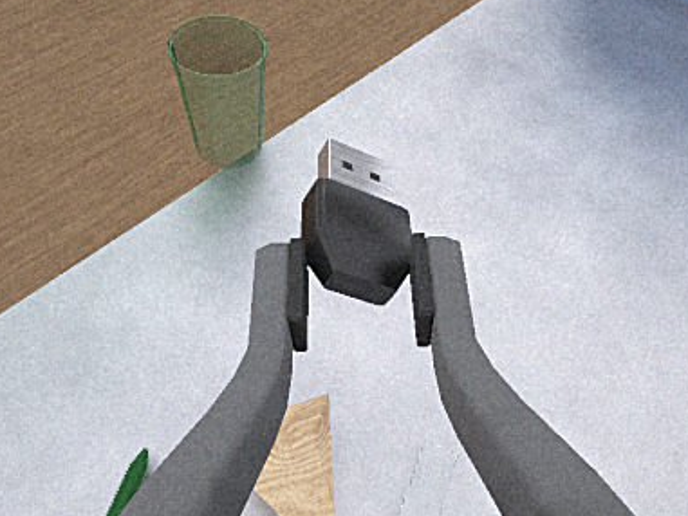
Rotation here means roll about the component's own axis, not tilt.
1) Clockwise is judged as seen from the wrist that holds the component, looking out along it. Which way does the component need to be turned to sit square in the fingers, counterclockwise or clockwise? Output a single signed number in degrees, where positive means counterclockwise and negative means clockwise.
31
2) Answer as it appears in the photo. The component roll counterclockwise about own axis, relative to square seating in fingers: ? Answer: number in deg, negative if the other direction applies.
-31
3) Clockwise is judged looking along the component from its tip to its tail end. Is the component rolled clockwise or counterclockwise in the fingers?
counterclockwise
